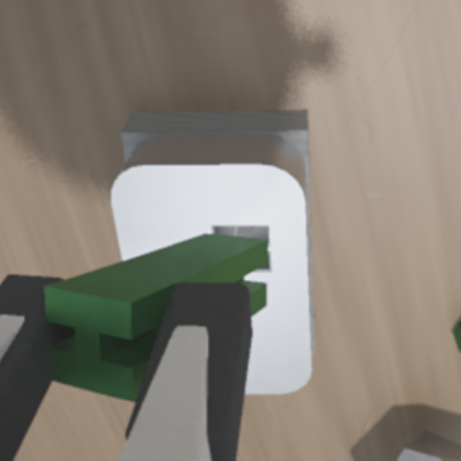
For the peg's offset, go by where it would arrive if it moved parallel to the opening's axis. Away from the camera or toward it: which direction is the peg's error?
Toward the camera.

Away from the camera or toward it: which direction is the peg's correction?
Away from the camera.

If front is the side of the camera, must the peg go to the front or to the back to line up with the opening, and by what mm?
To the back, 27 mm.

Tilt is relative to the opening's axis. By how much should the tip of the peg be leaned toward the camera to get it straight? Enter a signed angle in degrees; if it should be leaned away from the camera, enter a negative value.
21°

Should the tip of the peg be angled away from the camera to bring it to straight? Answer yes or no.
no

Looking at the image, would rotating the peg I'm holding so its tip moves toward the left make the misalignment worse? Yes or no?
No

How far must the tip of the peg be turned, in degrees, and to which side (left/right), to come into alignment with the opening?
19 degrees, left
